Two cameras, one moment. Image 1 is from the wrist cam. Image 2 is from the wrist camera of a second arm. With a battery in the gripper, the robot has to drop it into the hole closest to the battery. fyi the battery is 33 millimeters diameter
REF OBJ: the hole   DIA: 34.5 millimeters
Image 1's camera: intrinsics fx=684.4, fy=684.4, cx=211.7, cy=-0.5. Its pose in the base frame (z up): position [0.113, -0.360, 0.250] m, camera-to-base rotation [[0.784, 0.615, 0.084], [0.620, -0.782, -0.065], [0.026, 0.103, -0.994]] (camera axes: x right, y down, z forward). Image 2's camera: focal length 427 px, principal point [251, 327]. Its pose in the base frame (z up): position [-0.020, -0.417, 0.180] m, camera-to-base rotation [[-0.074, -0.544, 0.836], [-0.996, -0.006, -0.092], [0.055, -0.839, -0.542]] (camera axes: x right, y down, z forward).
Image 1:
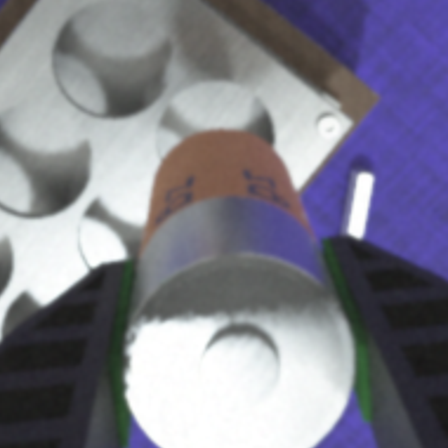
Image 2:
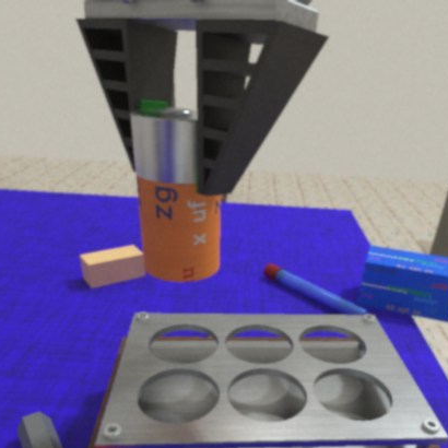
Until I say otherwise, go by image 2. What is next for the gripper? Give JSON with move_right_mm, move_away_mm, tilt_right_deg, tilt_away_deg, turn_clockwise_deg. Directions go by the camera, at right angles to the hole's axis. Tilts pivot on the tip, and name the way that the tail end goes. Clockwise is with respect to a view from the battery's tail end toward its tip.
{"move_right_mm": -0.5, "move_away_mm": -0.4, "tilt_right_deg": 0, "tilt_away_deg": 0, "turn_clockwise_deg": 0}
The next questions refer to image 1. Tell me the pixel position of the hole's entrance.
[216, 139]
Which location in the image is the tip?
[222, 197]
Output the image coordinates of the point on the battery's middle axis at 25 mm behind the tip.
[227, 247]
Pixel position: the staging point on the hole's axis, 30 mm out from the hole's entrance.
[220, 176]
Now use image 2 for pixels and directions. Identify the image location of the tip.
[182, 265]
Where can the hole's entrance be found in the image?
[184, 342]
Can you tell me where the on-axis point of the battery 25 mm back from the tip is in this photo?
[180, 210]
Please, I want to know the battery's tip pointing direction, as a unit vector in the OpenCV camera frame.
[-0.06, 0.84, 0.54]
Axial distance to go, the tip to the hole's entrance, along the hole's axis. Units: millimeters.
41.4 mm
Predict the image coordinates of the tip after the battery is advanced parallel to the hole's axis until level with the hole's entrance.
[184, 342]
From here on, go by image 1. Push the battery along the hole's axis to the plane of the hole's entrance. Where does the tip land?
[216, 141]
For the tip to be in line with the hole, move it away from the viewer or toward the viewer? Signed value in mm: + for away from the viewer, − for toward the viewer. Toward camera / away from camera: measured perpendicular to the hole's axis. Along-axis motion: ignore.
-0.6
